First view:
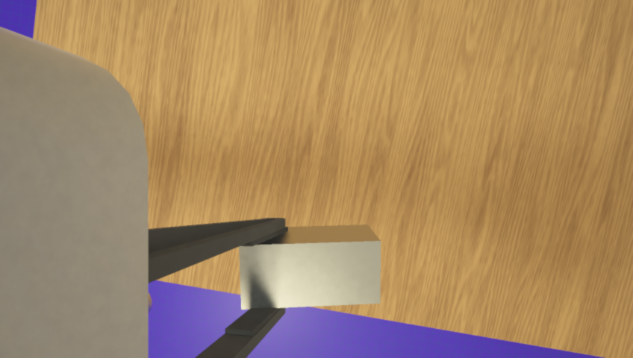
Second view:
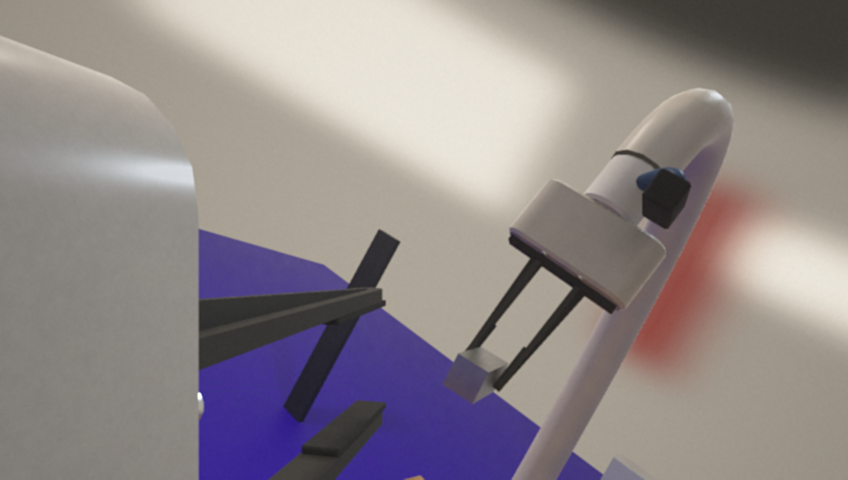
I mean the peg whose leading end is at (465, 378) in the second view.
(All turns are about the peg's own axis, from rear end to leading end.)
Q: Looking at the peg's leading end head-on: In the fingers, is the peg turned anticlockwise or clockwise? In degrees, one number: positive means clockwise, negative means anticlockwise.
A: -8

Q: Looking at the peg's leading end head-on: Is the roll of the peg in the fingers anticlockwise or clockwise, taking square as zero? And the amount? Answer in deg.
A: anticlockwise, 8 degrees

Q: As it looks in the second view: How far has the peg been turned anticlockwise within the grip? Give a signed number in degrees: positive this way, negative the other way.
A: +8

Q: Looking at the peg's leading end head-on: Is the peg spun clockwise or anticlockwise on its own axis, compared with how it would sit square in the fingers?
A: anticlockwise
